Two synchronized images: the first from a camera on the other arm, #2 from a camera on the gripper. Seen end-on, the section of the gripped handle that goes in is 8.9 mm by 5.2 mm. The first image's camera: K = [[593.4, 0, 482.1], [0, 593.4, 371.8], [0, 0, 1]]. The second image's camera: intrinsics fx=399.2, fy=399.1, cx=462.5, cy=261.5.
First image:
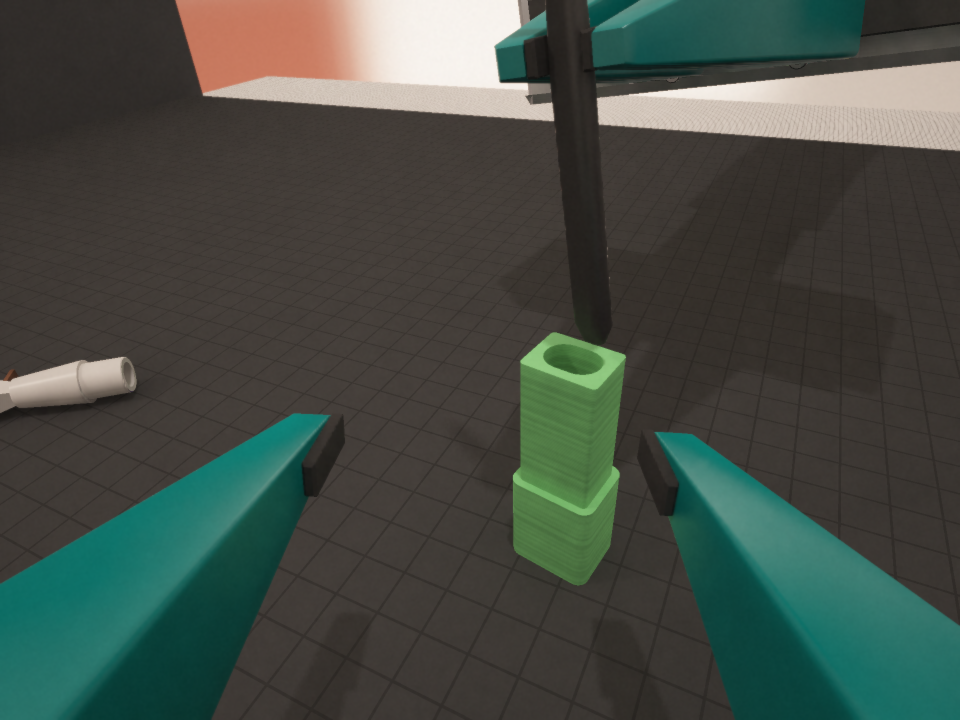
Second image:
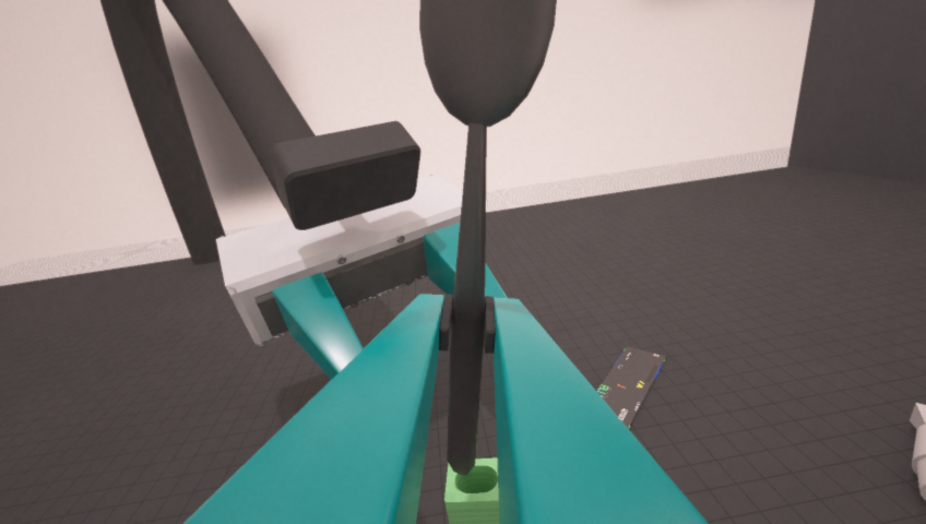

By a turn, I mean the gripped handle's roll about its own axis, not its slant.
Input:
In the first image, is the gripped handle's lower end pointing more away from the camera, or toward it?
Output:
Away

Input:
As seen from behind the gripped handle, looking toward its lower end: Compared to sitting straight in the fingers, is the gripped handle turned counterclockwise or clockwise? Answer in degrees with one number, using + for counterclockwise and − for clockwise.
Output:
-22
